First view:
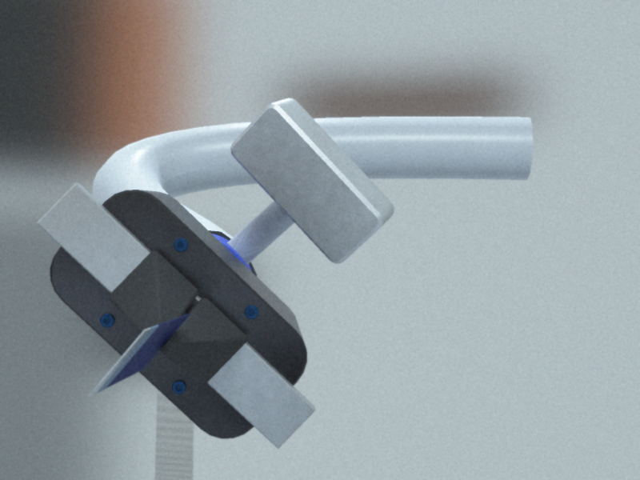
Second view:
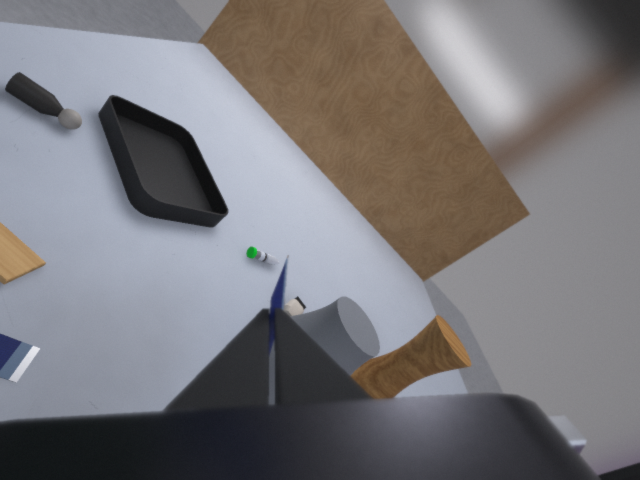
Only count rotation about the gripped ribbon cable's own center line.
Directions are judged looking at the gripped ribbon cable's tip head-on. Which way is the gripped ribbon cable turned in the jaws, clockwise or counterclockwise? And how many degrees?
4 degrees counterclockwise
